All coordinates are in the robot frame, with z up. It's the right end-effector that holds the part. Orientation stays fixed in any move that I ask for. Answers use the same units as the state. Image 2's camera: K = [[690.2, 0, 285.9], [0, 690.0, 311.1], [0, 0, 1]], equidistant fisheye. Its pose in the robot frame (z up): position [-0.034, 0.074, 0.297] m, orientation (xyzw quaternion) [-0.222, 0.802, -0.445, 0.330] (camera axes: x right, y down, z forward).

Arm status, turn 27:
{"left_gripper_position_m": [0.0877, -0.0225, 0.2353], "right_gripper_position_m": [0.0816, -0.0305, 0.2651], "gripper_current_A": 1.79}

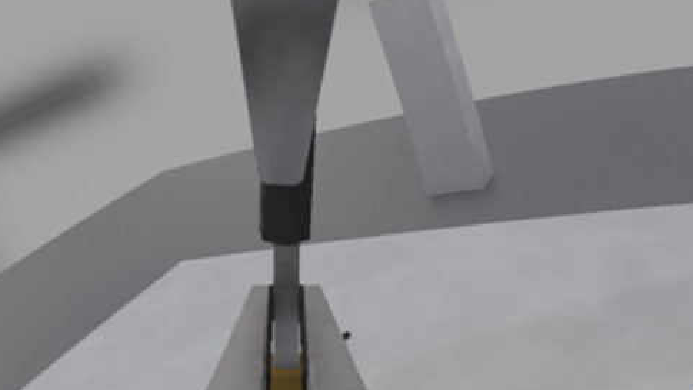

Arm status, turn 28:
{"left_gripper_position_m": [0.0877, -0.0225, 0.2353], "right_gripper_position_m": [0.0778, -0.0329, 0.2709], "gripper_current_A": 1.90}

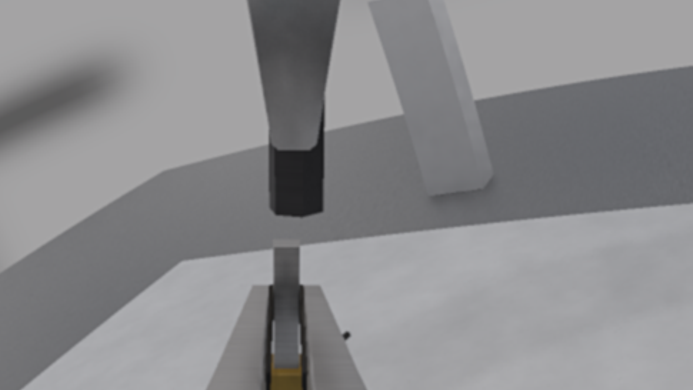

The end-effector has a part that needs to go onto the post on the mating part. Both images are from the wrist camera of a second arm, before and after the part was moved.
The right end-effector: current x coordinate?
0.0778 m
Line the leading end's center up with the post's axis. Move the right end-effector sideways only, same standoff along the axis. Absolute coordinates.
[0.0791, -0.0313, 0.2716]
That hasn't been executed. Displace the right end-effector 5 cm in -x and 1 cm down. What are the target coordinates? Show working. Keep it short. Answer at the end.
Now at [0.0778, -0.0329, 0.2709]
Move by [-0.0500, 0.0000, -0.0100]
x: 0.0778 - 0.0500 = 0.0278
y: -0.0329 + 0.0000 = -0.0329
z: 0.2709 - 0.0100 = 0.2609
Answer: [0.0278, -0.0329, 0.2609]
